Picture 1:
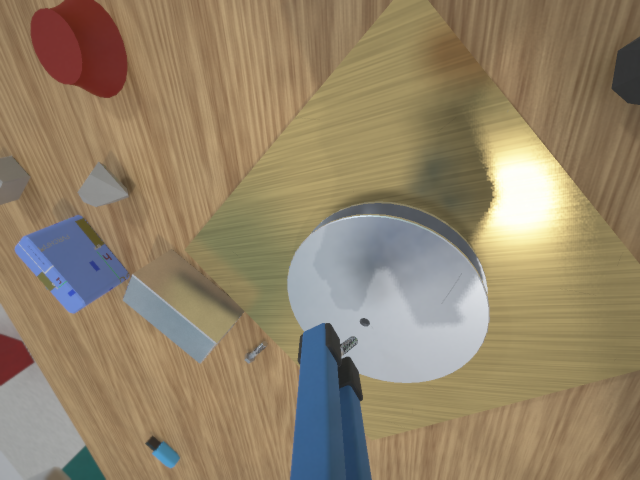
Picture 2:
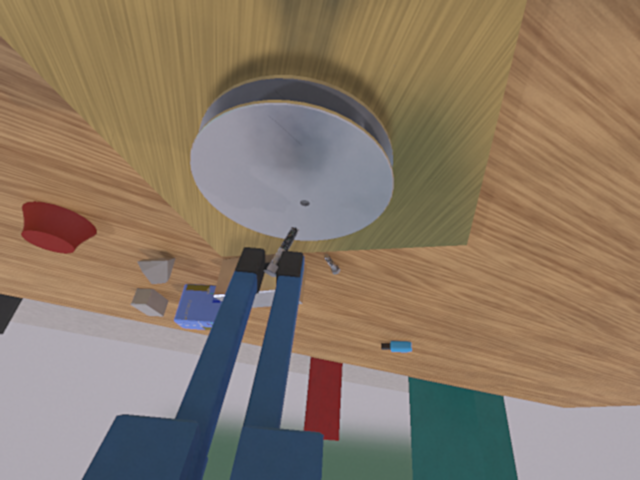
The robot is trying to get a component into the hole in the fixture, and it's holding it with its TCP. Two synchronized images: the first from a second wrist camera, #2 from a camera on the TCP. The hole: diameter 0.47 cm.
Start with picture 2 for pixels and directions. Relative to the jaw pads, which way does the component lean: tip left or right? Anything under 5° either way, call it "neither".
Right
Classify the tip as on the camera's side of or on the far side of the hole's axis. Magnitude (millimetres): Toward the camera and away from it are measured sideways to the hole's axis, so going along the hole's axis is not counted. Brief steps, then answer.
Picture 2: tip at [295, 228], hole at [304, 203]
Picture 1: tip at [354, 340], hole at [364, 322]
Let g be the gap along the axis, d the offset away from picture 2's camera, and s the offset to the right in picture 2
s ≈ -2.5 mm
In picture 2 it looks 11.6 mm out along the axis: 0.8 g + 0.6 d + 0.01 s = 11.6
In picture 1 it looks -1.5 mm across the axis (right is positive): -0.8 d + 0.6 s = -1.5
Solving: g = 14.5 mm, d = 0.0 mm
Answer: 0.0 mm
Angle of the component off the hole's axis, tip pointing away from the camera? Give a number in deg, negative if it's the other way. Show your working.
If it were straight, the component would be seen about 58° from end-on
It's seen about 67° from end-on
Its back end leans 67 - 58 = 9° away from the camera, so its tip points towards the camera
Answer: -9
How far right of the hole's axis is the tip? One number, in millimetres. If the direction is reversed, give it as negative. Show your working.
Tip at [295, 228], hole at [304, 203]
Gap along the axis ≈ 14.5 mm
Pushed straight in, it lands at [299, 202]
Its miss has a component of 5.4 px left
Scale that way ≈ 2.19 px/mm
Offset = 5.4 / 2.19 = 2.5 mm
Answer: -2.5
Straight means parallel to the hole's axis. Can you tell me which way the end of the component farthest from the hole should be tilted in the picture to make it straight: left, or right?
Right
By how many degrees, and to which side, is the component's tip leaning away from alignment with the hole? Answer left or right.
20 degrees, right
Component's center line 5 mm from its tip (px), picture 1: [347, 345]
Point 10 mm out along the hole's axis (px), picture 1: [359, 337]
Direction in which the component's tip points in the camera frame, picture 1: [0.57, -0.14, 0.81]
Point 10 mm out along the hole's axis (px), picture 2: [302, 221]
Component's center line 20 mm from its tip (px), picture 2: [273, 267]
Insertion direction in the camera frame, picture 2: [0.08, -0.86, 0.51]
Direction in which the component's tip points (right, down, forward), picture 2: [0.43, -0.81, 0.39]
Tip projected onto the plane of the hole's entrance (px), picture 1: [362, 317]
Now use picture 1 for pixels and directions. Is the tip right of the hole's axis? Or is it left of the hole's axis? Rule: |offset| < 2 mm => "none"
none
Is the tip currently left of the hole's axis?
Yes
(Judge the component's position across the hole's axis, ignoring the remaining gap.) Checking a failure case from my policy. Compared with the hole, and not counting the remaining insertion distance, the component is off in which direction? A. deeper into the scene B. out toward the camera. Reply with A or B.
B
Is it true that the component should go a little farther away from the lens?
Yes
